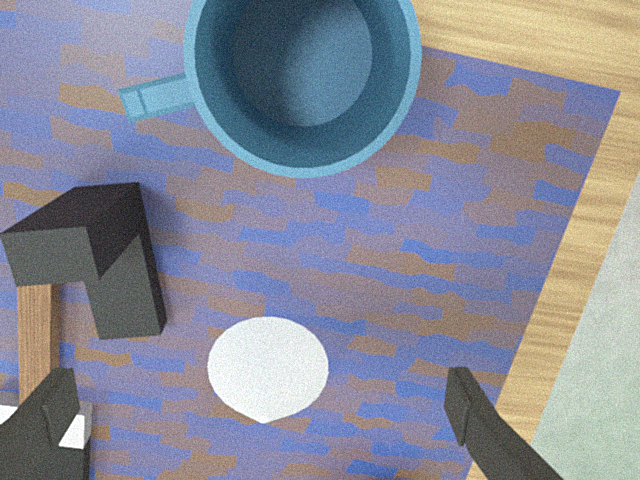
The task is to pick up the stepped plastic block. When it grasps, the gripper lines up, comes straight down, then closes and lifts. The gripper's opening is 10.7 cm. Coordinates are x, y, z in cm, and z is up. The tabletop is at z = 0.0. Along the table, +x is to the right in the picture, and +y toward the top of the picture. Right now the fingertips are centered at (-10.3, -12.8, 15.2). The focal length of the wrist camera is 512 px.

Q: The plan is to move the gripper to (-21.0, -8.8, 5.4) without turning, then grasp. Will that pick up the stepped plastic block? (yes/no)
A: no

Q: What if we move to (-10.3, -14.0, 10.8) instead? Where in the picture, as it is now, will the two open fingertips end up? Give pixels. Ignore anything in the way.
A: (130, 343) and (412, 342)

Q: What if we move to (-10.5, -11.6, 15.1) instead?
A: (65, 351) and (441, 350)

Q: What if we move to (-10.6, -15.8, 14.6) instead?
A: (95, 453) and (425, 450)

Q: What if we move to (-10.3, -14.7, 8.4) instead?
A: (150, 326) and (400, 326)
